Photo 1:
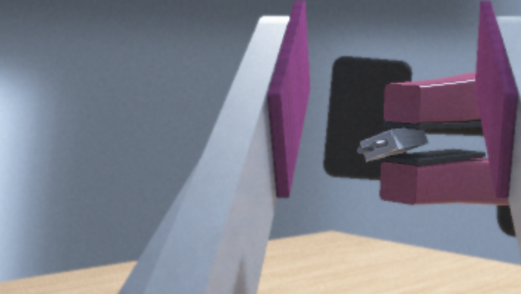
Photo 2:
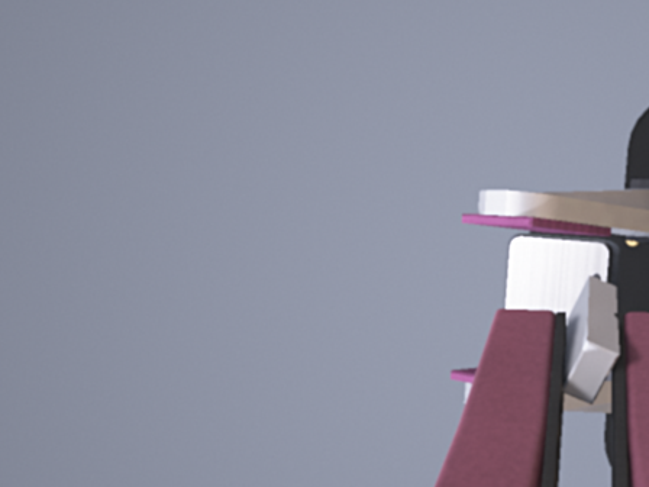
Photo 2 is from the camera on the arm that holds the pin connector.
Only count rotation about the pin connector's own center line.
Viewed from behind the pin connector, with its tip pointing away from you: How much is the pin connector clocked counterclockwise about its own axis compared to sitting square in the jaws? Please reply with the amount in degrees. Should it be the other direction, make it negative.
-23
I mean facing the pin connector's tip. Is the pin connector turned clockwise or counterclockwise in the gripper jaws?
counterclockwise
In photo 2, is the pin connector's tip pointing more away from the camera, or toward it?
away
